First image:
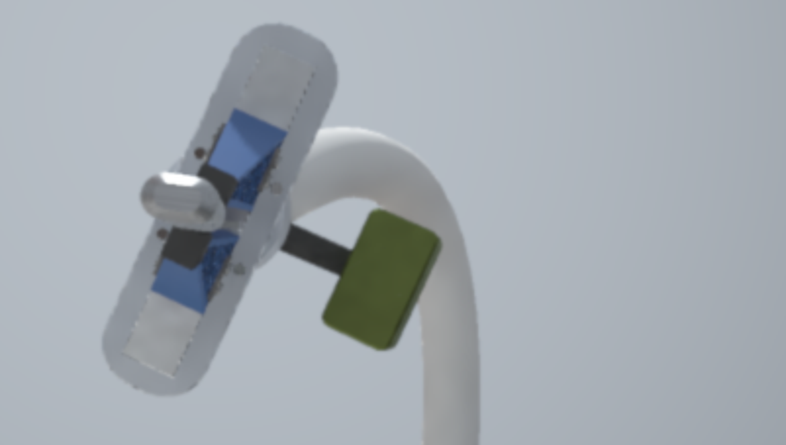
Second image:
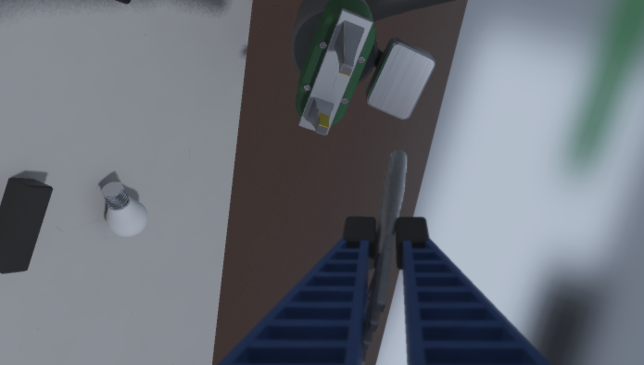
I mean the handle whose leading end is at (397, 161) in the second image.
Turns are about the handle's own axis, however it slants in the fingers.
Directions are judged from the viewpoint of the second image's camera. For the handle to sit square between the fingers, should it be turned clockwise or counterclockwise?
counterclockwise

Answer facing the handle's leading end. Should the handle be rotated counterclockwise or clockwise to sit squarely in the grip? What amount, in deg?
clockwise, 17.4°

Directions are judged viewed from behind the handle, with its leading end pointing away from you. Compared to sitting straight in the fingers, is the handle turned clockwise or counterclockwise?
clockwise

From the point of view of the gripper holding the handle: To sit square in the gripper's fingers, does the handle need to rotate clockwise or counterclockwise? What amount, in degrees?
counterclockwise, 17.4°

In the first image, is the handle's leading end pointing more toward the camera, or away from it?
toward
